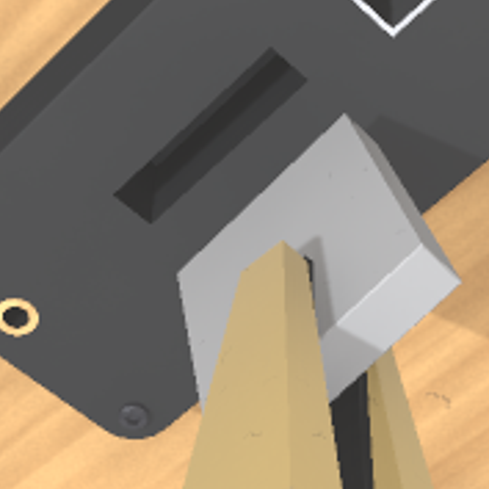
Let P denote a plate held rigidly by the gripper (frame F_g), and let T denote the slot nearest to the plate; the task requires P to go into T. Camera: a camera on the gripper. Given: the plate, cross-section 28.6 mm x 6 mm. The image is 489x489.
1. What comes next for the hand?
Tilt the plate's tail end 7° left and 9° farther from the camera, pivoting on its leading end. Twist it 2° counterclockwise, as seen from its tail end. Move the plate 8 mm left and 4 mm closer to the camera. Then slide it straight in.
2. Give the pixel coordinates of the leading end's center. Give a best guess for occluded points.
[276, 209]
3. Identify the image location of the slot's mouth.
[208, 138]
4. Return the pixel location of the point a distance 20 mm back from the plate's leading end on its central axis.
[302, 279]
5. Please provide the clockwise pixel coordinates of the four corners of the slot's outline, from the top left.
[112, 194], [270, 46], [308, 80], [150, 224]
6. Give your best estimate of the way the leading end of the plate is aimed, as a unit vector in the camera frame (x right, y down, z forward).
[-0.14, -0.35, 0.93]
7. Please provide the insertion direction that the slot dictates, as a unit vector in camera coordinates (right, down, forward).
[-0.02, -0.49, 0.87]
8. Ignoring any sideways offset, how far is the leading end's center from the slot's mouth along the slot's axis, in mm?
10 mm
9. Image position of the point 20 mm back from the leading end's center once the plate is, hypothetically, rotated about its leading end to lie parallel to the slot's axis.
[281, 304]
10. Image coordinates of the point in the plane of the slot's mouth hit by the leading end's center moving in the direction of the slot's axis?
[274, 168]
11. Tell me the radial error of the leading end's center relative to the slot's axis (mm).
10
